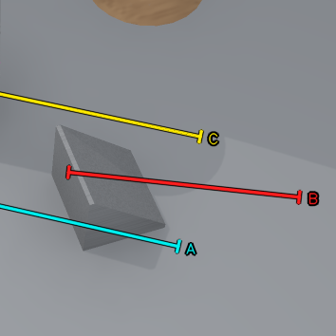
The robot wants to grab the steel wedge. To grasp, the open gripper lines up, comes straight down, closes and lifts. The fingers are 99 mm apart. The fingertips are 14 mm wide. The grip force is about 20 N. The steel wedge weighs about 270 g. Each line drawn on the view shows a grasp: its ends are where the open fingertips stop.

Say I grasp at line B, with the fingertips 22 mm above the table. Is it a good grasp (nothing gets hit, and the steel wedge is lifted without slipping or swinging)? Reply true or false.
false
